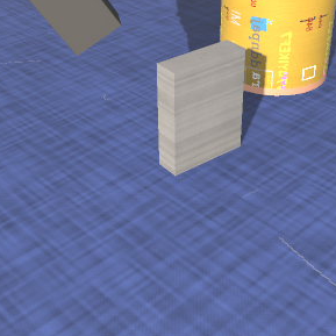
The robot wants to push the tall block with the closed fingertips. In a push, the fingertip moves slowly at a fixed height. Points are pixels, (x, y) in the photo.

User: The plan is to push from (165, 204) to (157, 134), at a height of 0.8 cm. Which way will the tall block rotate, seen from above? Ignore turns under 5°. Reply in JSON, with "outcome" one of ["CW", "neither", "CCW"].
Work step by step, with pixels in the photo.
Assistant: In the photo, it goes mostly up.
The center of mass is at (201, 107). Projected to the push's height, it's at (200, 143).
The push's line passes left of the center of mass.
Pushing up, left of the center of mass, turns it clockwise.
Answer: {"outcome": "CW"}
